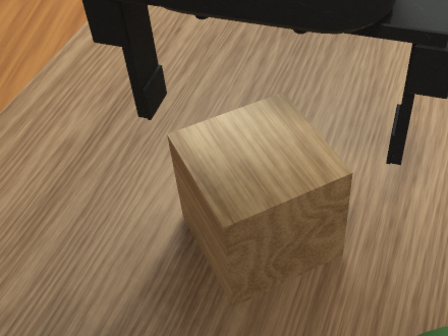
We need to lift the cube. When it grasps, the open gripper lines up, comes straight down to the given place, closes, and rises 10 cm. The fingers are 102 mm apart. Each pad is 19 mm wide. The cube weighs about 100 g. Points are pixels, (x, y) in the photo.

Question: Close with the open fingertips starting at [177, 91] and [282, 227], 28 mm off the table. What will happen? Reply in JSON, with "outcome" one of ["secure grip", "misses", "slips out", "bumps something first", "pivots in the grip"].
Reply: {"outcome": "bumps something first"}
